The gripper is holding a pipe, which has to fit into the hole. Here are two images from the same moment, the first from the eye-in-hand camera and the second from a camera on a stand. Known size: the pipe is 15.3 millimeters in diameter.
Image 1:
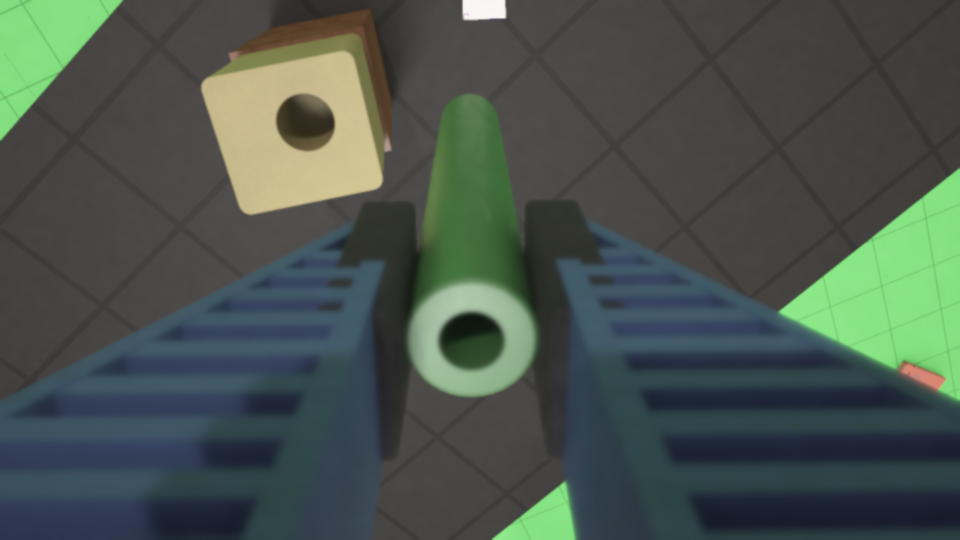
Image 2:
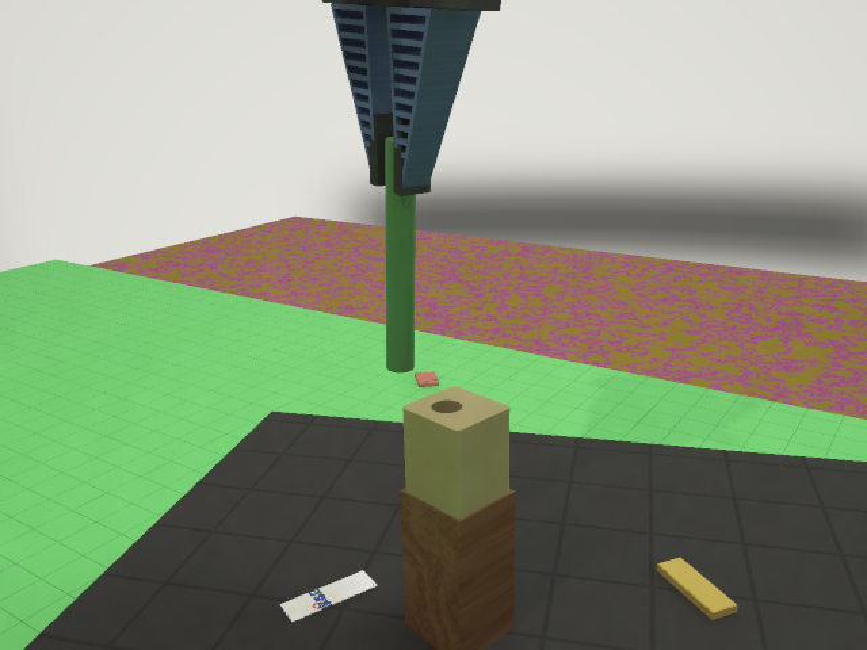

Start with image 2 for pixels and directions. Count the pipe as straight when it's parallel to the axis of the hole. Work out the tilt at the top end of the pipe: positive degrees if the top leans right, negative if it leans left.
+2°
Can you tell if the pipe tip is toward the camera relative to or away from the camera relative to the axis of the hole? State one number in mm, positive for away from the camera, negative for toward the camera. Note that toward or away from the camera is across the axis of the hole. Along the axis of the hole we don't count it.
36.9
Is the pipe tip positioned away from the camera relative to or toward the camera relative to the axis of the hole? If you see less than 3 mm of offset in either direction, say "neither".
Away
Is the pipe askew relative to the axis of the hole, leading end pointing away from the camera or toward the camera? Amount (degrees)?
Away, 5°
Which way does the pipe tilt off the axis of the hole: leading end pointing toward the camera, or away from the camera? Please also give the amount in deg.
Away, 5°
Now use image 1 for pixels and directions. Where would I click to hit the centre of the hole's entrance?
(305, 122)
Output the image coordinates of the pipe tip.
(469, 123)
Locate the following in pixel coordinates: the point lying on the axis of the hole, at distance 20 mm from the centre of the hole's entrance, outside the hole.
(296, 139)
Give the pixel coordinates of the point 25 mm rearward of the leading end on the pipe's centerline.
(469, 144)
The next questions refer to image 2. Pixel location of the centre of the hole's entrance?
(446, 406)
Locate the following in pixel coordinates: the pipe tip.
(400, 366)
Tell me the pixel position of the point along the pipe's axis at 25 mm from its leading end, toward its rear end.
(400, 324)
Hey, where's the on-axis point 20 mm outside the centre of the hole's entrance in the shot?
(445, 369)
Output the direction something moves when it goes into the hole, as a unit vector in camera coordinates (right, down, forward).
[0.02, 0.95, 0.31]
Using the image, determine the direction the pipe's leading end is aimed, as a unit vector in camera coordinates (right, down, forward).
[-0.02, 0.92, 0.39]
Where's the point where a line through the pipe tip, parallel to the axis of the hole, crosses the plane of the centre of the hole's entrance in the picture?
(400, 380)
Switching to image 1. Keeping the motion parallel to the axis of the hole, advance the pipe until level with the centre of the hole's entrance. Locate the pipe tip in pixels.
(466, 117)
